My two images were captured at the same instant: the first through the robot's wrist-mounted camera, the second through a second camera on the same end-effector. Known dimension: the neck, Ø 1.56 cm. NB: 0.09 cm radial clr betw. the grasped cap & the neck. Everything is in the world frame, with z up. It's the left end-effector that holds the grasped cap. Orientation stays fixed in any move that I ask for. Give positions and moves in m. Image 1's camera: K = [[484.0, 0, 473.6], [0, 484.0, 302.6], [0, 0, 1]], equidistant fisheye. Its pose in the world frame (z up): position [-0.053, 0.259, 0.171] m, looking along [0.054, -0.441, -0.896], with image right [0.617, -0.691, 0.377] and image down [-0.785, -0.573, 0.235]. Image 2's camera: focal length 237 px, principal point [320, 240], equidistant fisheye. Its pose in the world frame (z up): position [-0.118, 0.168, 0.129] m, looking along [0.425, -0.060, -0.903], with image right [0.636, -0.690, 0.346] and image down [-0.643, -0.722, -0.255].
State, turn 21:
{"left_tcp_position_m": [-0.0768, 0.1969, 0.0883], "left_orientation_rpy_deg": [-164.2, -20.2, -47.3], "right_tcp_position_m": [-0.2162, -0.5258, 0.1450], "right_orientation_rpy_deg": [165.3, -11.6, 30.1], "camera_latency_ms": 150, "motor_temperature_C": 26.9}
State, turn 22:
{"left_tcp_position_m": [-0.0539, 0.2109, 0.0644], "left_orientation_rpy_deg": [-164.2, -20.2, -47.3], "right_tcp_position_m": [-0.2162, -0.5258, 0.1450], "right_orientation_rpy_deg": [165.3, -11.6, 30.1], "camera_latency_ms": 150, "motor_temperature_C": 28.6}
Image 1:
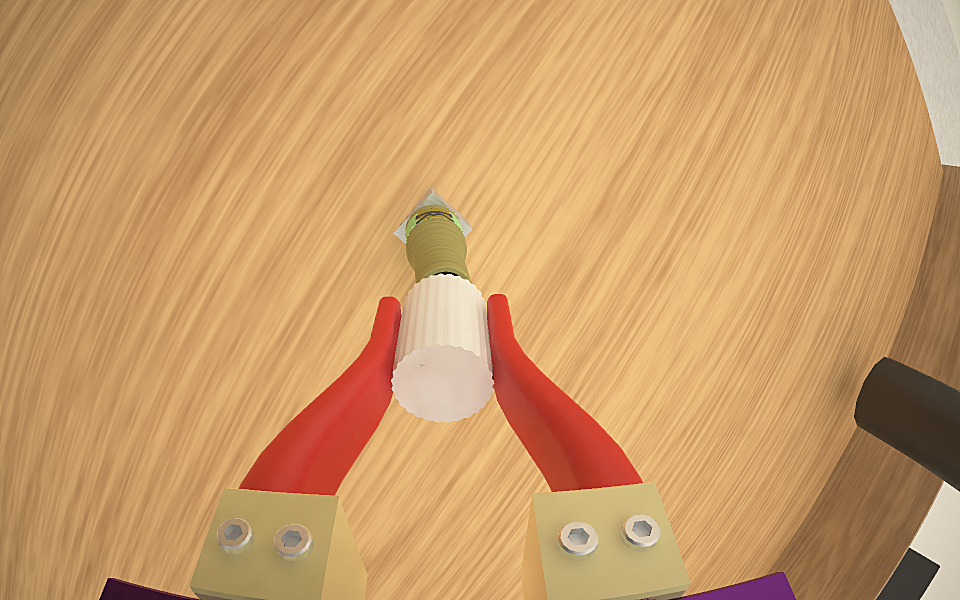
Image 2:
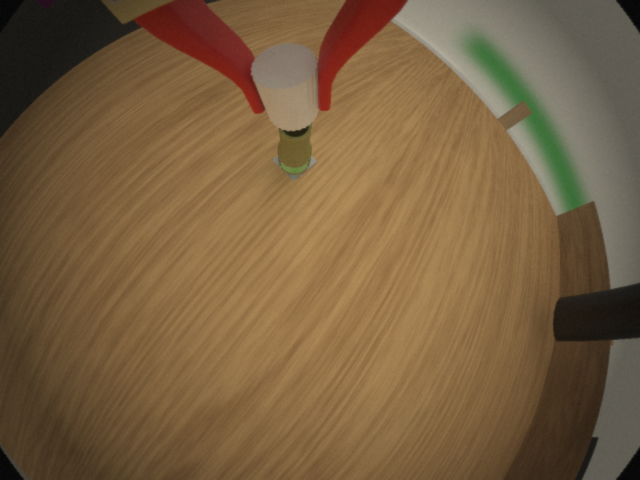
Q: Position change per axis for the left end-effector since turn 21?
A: [0.0229, 0.0140, -0.0239]
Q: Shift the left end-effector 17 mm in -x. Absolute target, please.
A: [-0.0709, 0.2109, 0.0644]
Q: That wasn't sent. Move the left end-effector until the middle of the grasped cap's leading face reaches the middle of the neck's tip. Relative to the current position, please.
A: [0.0040, -0.0017, -0.0111]
